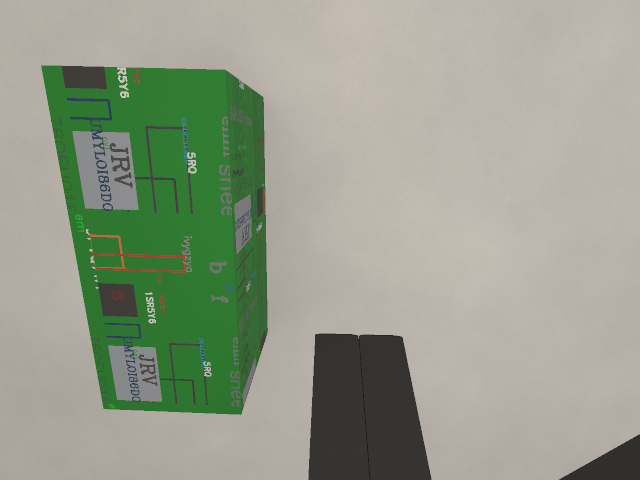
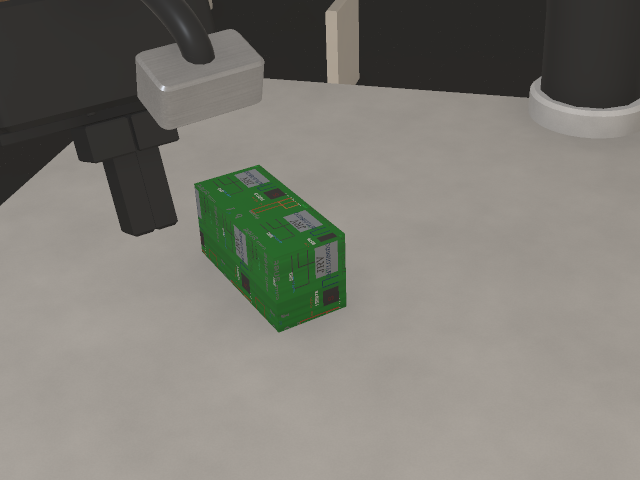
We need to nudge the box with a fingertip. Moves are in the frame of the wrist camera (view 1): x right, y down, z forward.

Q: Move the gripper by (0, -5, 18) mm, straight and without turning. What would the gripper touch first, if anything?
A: Nothing
